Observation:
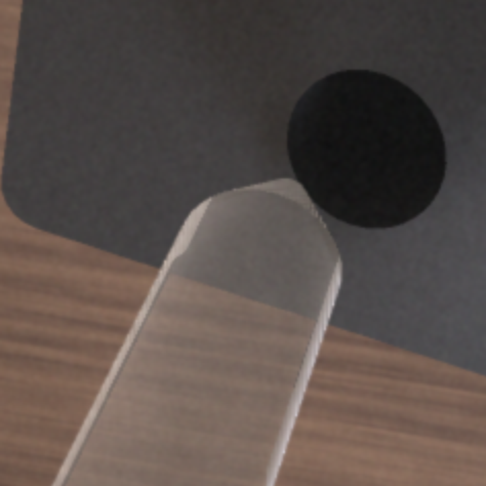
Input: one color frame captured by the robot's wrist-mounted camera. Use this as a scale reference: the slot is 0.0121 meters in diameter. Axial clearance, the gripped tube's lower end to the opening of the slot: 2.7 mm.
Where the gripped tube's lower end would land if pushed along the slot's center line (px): (299, 184)
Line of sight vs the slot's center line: 24 degrees
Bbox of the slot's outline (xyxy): [287, 69, 446, 228]
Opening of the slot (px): (366, 150)
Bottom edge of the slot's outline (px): (373, 228)
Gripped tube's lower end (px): (287, 195)
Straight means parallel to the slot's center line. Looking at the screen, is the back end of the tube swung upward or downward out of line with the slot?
downward
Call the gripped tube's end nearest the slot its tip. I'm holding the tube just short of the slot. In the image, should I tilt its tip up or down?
Down
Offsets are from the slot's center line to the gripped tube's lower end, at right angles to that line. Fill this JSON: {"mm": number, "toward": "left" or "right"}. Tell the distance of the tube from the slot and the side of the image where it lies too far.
{"mm": 5.5, "toward": "left"}
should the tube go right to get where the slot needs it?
yes
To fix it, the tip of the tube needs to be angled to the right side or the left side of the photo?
It needs to be angled to the right side.
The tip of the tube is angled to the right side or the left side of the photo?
It is angled to the left side.
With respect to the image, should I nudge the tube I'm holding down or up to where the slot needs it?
up
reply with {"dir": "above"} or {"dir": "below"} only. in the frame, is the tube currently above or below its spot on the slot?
{"dir": "below"}
